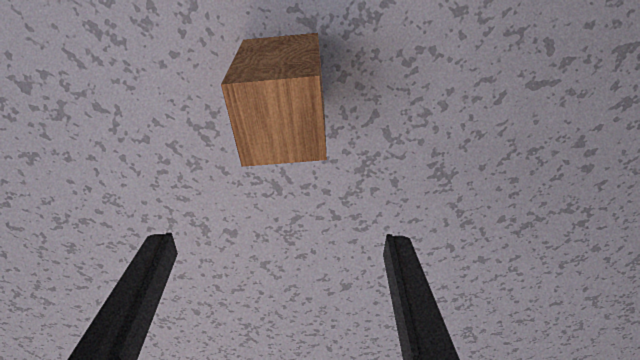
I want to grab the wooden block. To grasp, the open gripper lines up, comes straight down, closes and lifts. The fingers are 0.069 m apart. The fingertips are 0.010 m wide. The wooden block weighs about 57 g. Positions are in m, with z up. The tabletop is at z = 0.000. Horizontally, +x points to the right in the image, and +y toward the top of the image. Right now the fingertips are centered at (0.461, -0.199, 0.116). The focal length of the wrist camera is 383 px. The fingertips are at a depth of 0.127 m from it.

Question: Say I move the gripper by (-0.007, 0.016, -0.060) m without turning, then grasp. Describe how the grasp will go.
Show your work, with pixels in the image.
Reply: Open fingertips: (191, 115) and (350, 118)
Their height above the table: 0.056 m
Way in: clear.
The fingers overlap it by 0.004 m from their tips.
Width at the pads: 0.040 m
Once gripped, the pads press on it about 5° from head-on.
Weight: about 57 g
Center of mass: (282, 95), 0.002 m horizontally from the middle of where it's gripped
The pads can hold that.
Answer: It's held firmly, and lifts cleanly.

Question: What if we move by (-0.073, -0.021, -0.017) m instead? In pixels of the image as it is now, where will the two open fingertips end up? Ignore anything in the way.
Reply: (15, 251) and (191, 252)

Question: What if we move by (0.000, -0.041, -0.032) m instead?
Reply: (215, 254) and (365, 255)
